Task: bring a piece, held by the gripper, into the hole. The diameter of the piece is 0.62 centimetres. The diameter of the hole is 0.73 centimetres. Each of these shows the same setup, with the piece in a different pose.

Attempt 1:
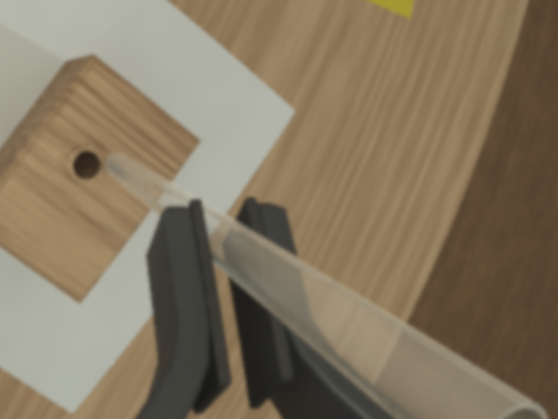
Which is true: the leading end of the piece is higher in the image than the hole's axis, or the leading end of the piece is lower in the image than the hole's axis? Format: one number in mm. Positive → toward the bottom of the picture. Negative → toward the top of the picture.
0
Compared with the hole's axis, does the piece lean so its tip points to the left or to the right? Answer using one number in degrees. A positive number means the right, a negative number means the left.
+5
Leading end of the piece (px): [117, 164]
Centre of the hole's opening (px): [86, 165]
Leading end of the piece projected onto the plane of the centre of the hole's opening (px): [115, 163]

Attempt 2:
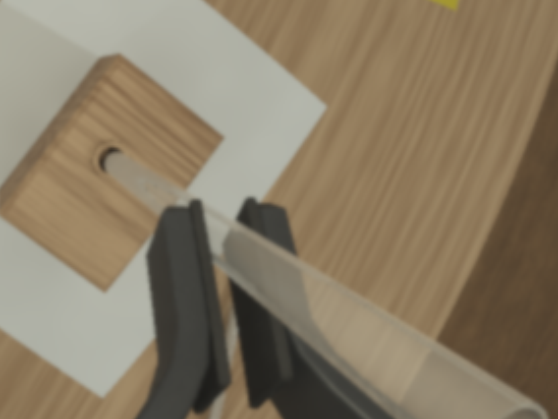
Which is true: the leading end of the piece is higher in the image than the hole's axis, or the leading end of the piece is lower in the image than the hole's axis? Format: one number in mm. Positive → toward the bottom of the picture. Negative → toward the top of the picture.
0
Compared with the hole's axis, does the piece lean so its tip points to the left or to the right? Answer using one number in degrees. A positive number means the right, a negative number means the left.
0
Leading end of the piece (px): [117, 164]
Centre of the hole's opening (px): [112, 160]
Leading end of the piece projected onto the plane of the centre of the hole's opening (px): [112, 160]

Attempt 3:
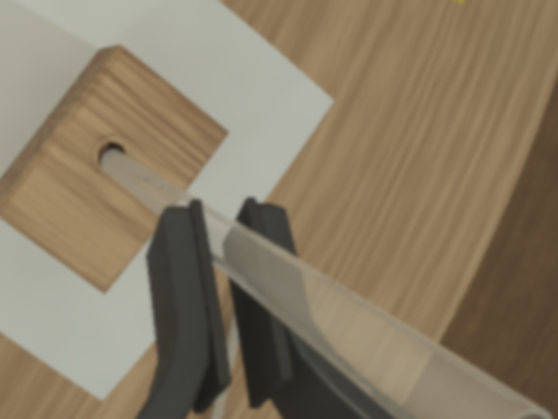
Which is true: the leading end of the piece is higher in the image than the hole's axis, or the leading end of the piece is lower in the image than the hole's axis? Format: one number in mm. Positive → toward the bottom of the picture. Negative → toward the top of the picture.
+1
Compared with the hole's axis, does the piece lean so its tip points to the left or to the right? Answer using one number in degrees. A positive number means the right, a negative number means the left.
-1
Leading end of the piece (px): [113, 161]
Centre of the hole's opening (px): [112, 156]
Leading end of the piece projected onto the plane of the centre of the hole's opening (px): [113, 161]

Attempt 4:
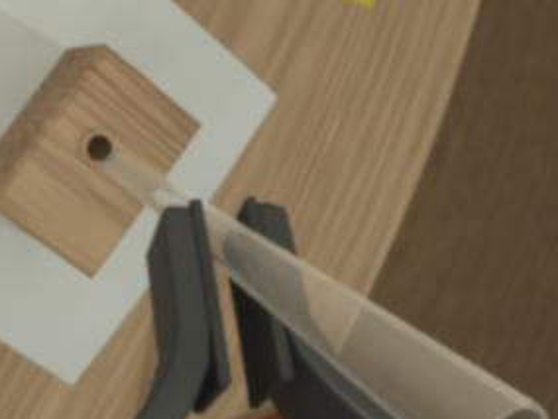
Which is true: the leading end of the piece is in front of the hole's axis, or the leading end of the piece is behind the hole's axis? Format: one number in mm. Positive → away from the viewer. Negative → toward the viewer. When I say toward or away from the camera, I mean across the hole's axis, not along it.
+1
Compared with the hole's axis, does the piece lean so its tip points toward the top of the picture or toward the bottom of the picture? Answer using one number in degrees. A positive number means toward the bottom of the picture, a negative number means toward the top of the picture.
-3
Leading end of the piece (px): [117, 164]
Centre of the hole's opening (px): [99, 148]
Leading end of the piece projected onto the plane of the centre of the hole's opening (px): [100, 158]

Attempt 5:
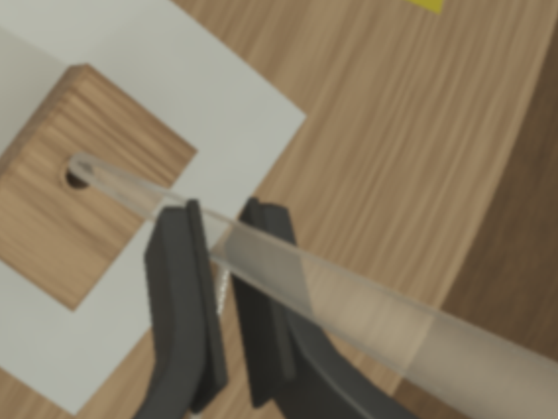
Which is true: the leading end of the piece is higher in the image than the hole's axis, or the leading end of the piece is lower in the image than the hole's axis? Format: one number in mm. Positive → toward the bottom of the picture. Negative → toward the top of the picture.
-3
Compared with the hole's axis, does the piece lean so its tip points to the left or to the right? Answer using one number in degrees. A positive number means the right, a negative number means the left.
-5
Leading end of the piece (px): [81, 164]
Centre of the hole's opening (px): [79, 175]
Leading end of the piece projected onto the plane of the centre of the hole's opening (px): [80, 163]
